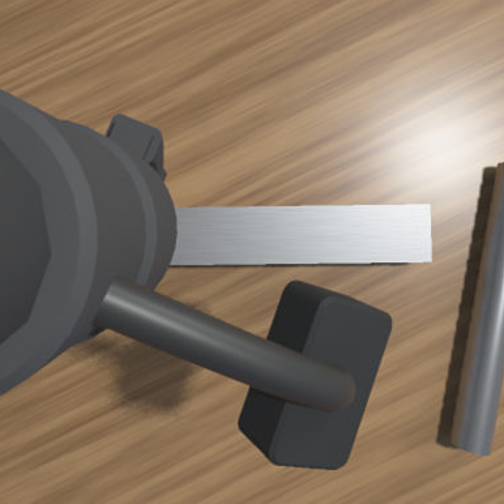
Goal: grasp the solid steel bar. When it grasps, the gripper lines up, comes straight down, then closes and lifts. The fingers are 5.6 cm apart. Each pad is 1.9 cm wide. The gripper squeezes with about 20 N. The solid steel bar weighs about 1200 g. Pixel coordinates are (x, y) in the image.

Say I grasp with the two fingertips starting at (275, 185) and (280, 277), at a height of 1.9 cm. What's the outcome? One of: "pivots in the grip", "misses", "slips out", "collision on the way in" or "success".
success
